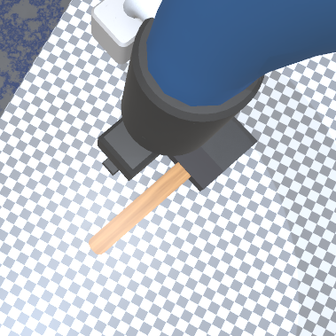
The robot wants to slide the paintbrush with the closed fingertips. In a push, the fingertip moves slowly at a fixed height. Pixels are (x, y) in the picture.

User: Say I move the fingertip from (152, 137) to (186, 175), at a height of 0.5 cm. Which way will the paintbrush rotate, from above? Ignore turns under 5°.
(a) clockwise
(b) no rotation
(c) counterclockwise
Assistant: b
